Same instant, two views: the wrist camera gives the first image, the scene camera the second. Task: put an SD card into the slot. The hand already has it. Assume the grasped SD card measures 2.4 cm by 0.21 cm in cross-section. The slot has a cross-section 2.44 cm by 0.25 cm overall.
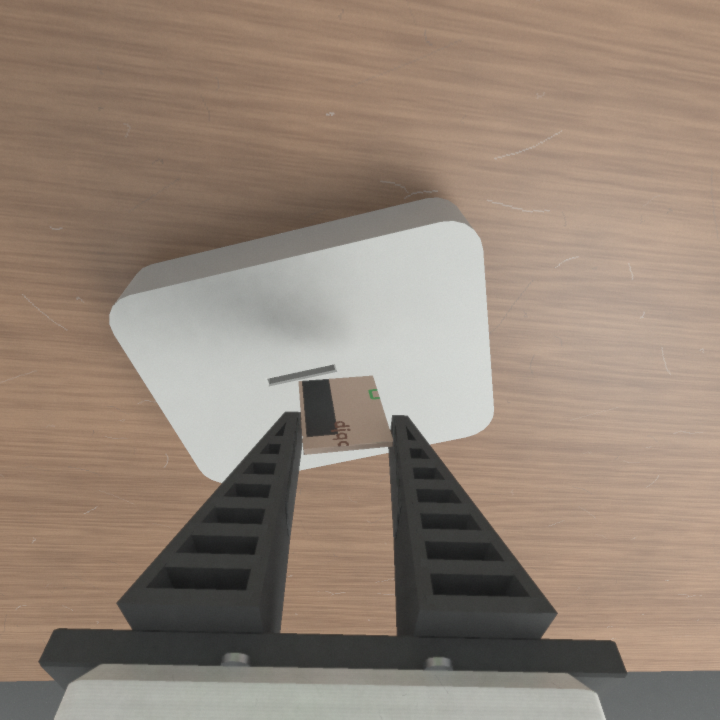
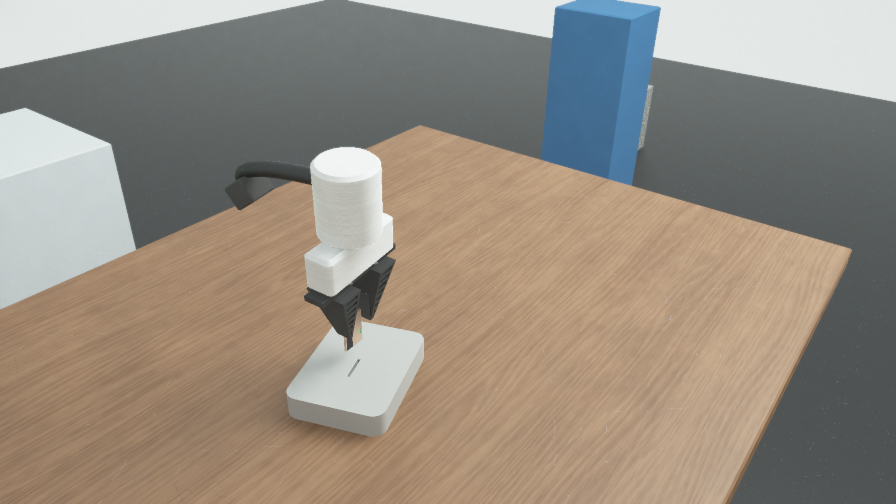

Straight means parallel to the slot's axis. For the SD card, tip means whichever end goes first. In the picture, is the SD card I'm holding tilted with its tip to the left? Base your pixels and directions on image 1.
Yes
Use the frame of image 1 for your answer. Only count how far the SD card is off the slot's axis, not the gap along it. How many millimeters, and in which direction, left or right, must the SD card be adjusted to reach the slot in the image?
12 mm, left
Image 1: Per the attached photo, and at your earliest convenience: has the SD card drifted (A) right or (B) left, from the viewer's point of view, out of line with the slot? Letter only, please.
A
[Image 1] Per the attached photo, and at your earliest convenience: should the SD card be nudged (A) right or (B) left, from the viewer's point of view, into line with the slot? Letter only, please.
B
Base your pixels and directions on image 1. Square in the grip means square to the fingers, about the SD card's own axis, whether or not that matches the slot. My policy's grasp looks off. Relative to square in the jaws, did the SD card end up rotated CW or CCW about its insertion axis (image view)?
CCW
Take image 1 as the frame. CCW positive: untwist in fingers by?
-1.8°
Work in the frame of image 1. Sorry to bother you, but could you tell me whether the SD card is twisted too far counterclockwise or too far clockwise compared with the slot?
Clockwise
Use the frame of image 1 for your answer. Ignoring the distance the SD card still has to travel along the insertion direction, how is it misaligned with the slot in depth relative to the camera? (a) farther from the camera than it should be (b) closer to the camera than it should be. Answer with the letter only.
b
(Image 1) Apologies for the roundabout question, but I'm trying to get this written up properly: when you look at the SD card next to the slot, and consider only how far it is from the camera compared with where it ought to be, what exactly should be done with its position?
Move it farther from the camera
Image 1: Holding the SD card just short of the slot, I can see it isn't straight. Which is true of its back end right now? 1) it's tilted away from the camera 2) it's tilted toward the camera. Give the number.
2
